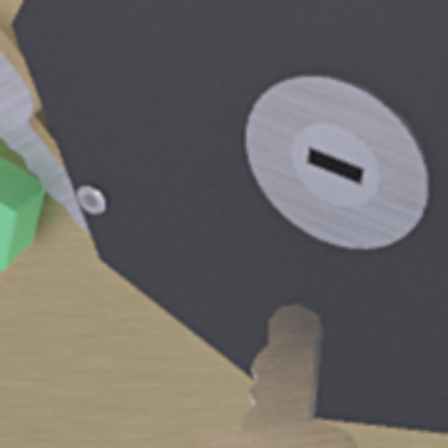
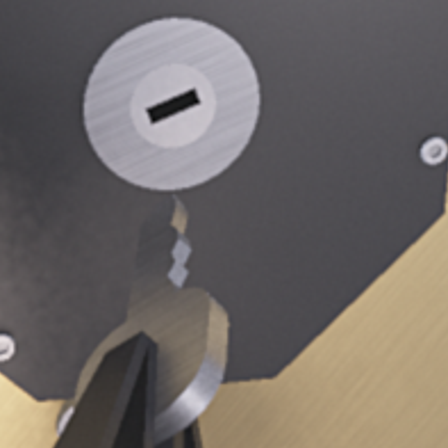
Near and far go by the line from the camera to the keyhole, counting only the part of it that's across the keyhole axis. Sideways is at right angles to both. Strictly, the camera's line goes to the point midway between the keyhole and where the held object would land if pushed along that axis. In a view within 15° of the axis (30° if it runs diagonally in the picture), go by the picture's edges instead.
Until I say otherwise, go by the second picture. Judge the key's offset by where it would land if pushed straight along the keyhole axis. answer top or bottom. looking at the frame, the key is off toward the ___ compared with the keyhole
bottom
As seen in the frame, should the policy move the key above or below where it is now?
Above
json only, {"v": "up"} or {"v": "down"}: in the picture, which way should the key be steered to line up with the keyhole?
{"v": "up"}
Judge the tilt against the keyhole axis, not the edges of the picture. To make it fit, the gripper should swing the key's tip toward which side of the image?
Left
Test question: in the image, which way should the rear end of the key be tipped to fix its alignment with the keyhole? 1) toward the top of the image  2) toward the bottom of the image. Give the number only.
1
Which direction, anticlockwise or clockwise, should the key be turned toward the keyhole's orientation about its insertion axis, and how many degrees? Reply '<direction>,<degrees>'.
clockwise,20
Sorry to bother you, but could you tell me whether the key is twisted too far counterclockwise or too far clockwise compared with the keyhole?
Counterclockwise
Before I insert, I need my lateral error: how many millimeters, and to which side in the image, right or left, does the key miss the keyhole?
8.0 mm, left
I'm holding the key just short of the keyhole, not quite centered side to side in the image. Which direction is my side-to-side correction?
Rightward.
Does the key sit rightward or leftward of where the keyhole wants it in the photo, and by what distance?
Leftward, 8.0 mm
